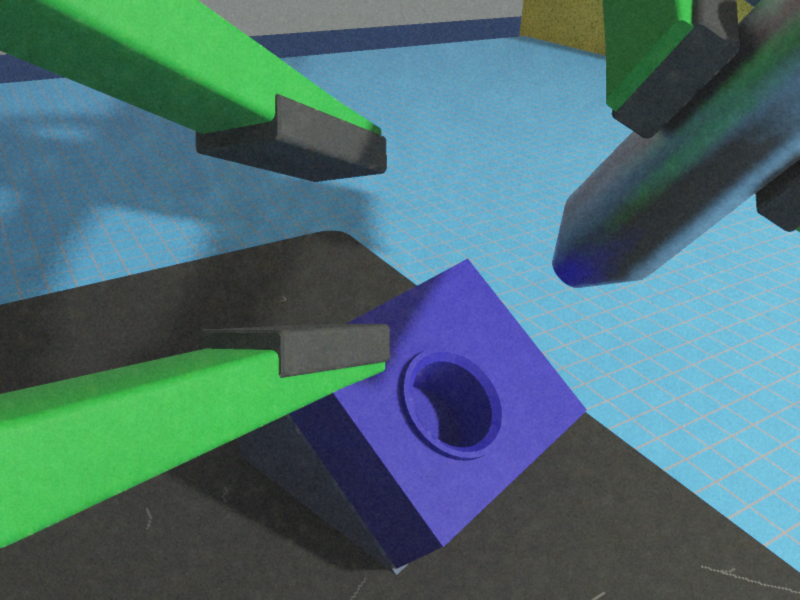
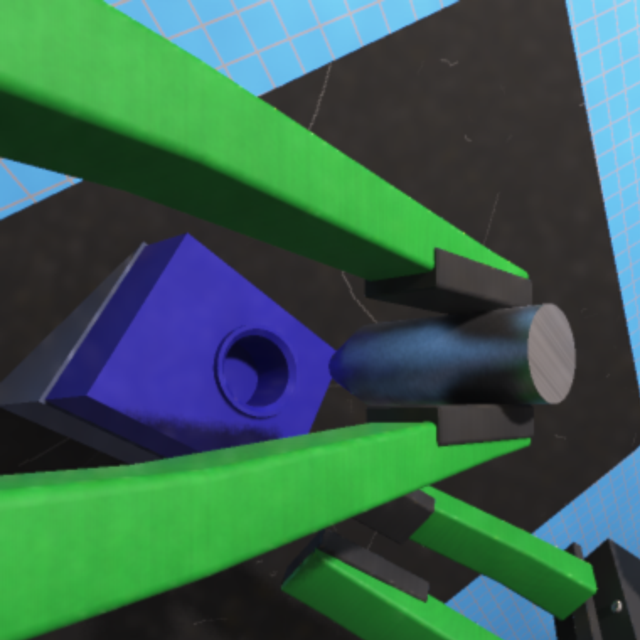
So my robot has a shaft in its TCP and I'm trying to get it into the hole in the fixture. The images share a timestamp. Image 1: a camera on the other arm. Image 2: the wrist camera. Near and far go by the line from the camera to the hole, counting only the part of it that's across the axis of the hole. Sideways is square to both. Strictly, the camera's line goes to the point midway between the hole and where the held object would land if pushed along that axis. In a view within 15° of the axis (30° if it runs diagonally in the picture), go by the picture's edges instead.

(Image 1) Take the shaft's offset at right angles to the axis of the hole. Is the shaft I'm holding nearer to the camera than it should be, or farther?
It's farther than it should be.
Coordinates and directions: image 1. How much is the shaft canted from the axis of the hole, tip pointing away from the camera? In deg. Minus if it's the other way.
1
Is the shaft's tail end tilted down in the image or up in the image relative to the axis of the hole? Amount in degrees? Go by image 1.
Up, 1°
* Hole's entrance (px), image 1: (456, 400)
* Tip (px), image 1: (569, 270)
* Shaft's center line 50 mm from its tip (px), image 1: (743, 114)
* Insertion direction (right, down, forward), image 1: [-0.45, 0.50, 0.74]
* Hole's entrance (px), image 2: (261, 370)
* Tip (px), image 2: (341, 367)
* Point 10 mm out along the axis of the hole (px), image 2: (280, 368)
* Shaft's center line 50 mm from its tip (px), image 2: (480, 358)
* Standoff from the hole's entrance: 50.6 mm
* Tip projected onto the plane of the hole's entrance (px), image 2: (234, 379)
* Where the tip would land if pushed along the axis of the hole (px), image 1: (455, 365)
